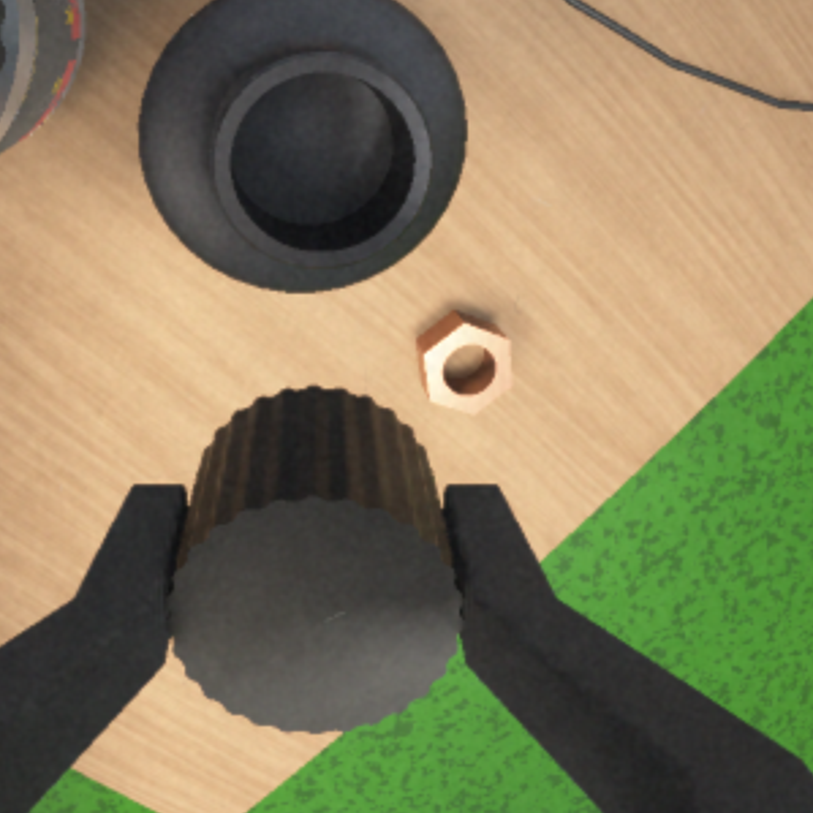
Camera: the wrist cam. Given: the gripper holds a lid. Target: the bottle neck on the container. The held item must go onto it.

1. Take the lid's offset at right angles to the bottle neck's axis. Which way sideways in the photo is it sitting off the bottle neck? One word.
left
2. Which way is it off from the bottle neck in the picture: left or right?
Left
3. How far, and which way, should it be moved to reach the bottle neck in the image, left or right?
12.3 mm right
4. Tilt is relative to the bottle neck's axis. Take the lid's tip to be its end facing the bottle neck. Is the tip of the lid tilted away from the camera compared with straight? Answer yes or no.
yes
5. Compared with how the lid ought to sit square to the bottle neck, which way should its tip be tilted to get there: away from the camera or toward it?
Toward it
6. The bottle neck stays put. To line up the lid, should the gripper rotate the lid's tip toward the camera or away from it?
Rotate the tip 2° toward the camera.
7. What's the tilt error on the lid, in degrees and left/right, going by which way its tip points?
5° right
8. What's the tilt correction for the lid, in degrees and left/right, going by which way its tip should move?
5° left
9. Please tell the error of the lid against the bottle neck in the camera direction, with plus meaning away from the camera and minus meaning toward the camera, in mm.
+39.4 mm
